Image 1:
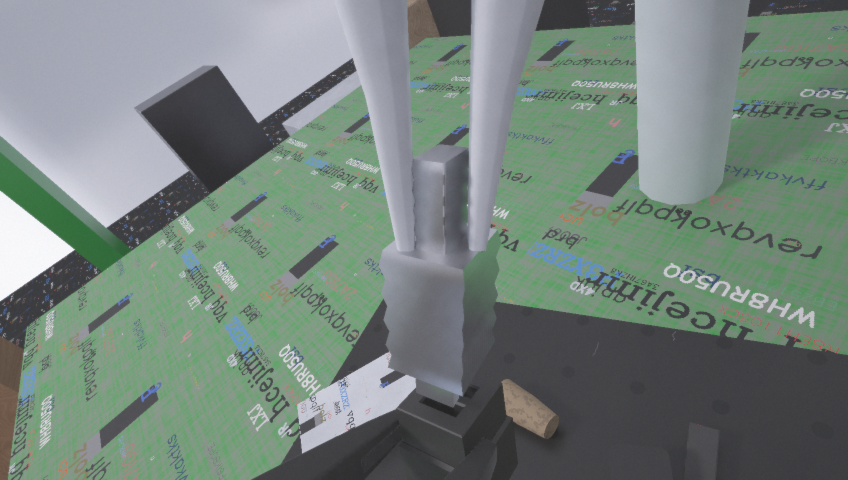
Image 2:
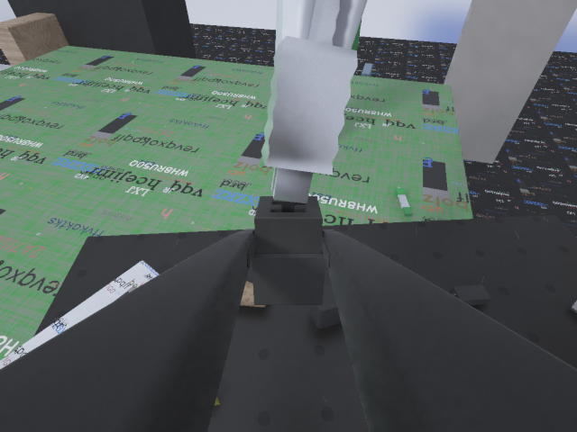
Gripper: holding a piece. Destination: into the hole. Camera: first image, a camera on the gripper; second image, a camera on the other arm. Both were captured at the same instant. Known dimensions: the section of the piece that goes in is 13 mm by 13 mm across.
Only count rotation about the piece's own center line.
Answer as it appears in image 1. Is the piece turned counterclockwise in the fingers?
no
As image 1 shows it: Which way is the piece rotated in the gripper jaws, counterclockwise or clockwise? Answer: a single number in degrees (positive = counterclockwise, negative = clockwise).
-27
